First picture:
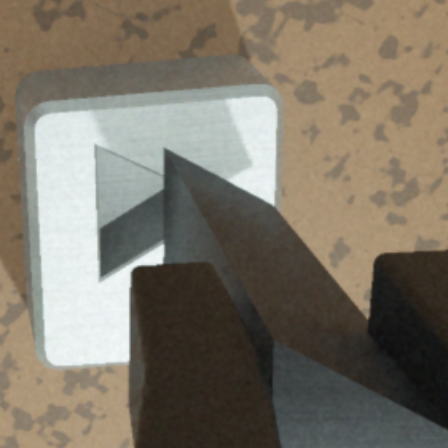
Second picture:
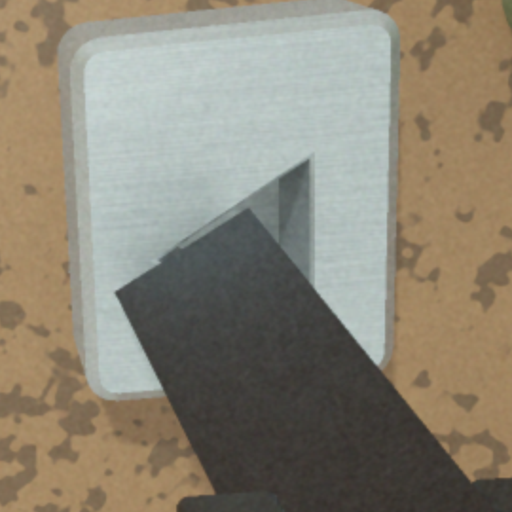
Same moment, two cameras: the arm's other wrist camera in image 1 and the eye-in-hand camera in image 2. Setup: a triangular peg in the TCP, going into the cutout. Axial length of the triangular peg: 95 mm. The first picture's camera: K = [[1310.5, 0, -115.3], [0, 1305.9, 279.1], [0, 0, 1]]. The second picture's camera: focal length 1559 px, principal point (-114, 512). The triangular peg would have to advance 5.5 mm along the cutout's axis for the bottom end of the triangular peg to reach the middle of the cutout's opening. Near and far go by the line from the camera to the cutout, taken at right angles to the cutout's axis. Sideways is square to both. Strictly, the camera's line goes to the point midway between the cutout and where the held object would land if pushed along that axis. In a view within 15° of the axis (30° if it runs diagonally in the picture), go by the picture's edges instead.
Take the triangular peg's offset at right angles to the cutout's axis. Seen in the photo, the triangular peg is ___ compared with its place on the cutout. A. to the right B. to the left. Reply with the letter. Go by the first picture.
A

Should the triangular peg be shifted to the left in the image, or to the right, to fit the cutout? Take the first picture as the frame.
It should be shifted to the left.

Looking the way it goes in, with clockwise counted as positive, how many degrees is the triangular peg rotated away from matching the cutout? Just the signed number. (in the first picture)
+2

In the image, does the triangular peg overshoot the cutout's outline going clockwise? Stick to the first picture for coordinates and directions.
Yes.

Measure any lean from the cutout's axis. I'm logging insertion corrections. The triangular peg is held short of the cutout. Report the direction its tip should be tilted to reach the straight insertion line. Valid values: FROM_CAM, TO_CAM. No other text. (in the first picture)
TO_CAM

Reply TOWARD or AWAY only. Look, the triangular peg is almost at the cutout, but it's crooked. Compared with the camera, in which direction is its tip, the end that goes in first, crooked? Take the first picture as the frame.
AWAY

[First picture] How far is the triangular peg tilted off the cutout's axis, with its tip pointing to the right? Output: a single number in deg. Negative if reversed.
0
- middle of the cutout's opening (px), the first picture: (140, 211)
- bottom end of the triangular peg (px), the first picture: (199, 206)
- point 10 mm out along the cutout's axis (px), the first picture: (150, 233)
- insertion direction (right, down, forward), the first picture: [0.02, -0.39, 0.92]
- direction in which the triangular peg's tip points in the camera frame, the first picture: [0.10, -0.28, 0.96]
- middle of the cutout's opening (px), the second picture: (259, 251)
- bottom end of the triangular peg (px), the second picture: (201, 284)
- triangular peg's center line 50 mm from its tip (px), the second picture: (317, 464)
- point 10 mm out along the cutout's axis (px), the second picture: (275, 269)
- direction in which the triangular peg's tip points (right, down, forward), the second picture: [-0.06, -0.49, 0.87]
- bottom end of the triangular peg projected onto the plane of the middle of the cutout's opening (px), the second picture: (194, 273)
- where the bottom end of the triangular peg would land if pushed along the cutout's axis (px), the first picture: (192, 194)
